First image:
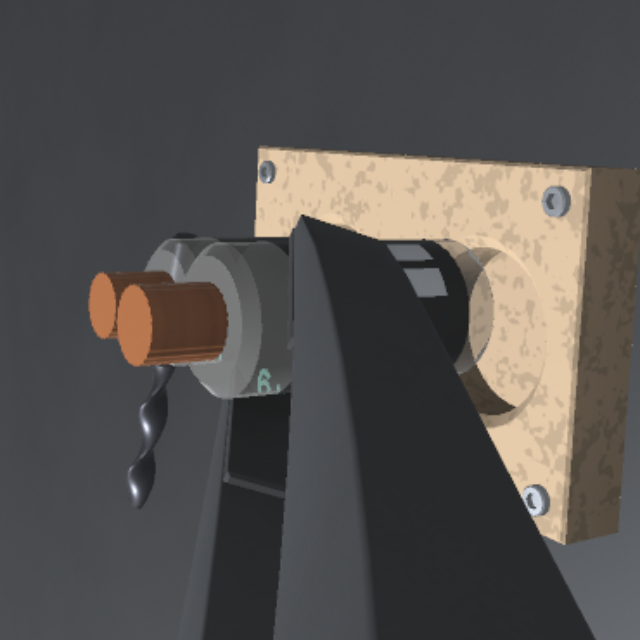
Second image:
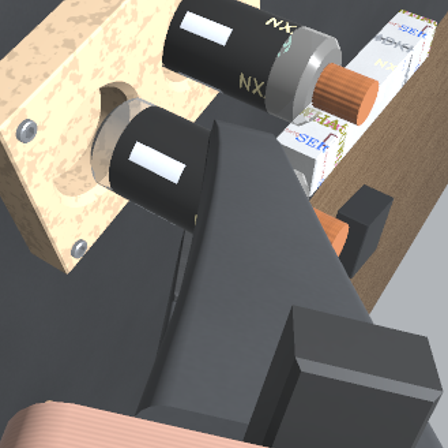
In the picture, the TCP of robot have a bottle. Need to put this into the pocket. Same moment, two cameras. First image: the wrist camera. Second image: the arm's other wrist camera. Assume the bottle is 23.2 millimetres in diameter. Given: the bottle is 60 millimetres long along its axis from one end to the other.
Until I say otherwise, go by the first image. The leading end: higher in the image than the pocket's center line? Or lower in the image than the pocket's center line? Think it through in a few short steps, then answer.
Leading end at (454, 306), pocket at (475, 331)
Gap along the axis ≈ 0.1 mm
Pushed straight in, it lands at (455, 306)
Its miss has a component of 26.2 px up in the image
Scale that way ≈ 5.93 px/mm
Offset = 26.2 / 5.93 = 4.4 mm
Final answer: Higher
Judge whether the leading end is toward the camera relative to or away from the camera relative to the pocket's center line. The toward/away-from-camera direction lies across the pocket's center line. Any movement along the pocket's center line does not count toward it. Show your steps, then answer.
The first image: leading end at (454, 306), pocket at (475, 331)
The second image: leading end at (116, 139), pocket at (99, 145)
Let g be the gap along the axis, d the offset away from the first image's camera, and s the offset downward in the first image
s ≈ -4.4 mm
In the first image it looks 3.1 mm out along the axis: 0.74 g + 0.68 d + 0.01 s = 3.1
In the second image it looks -3.2 mm across the axis (down is positive): -0.97 d - 0.26 s = -3.2
Solving: g = 0.1 mm, d = 4.5 mm
Final answer: Away
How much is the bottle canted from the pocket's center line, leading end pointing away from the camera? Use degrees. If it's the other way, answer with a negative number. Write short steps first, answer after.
If it were straight, the bottle would be seen about 48° from end-on
It's seen about 48° from end-on
Its back end leans 48 - 48 = 0°
Final answer: 0
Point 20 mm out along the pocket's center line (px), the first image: (381, 338)
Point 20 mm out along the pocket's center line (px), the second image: (167, 180)
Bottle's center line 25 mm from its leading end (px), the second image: (200, 181)
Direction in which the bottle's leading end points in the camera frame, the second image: [-0.83, -0.40, 0.38]
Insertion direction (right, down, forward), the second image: [-0.83, -0.40, 0.38]
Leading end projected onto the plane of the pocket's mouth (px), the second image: (115, 139)
